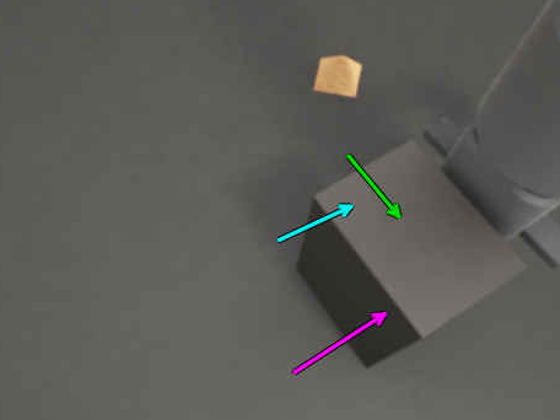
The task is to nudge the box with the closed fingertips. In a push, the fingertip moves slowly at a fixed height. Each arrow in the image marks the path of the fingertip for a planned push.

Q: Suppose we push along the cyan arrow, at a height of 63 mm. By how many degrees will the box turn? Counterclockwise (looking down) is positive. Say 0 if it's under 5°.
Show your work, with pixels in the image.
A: The push goes from (278, 240) to (350, 206).
In the image, it goes mostly right.
The center of mass is at (386, 268). Projected to the push's height, it's at (395, 256).
The push's line passes above the center of mass.
Pushing right, above the center of mass, turns it clockwise.
Answer: -30
